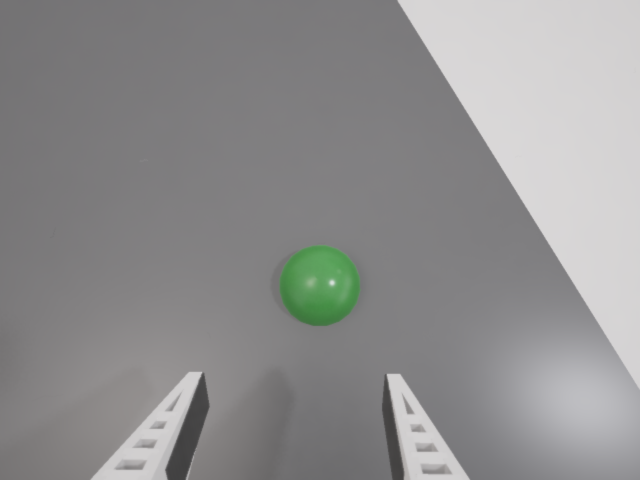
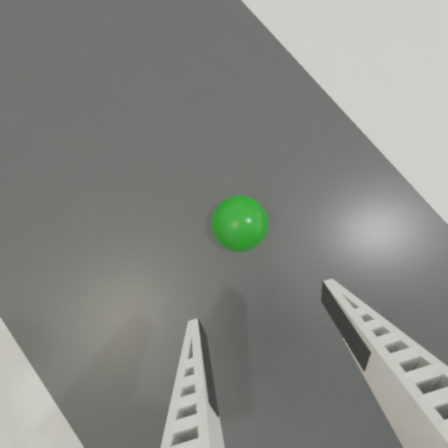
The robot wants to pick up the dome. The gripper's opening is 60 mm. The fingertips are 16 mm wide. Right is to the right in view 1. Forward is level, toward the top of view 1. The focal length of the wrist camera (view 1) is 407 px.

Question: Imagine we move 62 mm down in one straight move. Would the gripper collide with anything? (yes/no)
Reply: yes

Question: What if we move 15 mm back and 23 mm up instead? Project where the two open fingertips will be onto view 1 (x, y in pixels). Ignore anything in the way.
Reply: (179, 447) and (396, 450)

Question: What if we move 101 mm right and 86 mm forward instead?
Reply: (473, 164) and (622, 164)

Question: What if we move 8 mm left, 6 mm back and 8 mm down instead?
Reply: (189, 405) and (358, 407)

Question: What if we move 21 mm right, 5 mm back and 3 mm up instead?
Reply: (266, 405) and (448, 407)

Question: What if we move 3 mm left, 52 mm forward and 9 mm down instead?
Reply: (217, 252) and (365, 253)

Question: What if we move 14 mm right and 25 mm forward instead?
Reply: (250, 316) and (417, 318)

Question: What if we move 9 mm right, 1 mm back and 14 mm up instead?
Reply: (222, 395) and (419, 397)

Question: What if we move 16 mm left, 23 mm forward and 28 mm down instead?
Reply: (192, 331) and (333, 332)
